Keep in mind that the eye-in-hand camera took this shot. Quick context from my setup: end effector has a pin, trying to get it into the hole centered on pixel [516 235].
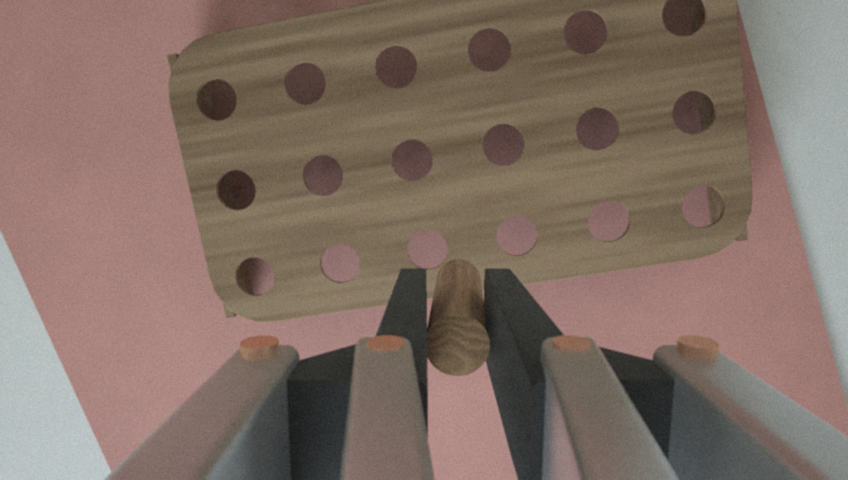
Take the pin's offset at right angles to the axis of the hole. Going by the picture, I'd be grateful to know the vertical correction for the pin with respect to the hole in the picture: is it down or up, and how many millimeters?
Up, 6.8 mm
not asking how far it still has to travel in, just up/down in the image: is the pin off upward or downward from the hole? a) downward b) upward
a
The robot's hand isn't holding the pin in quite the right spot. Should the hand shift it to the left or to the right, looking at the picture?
It should shift it to the right.
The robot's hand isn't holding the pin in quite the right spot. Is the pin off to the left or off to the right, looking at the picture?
It's off to the left.
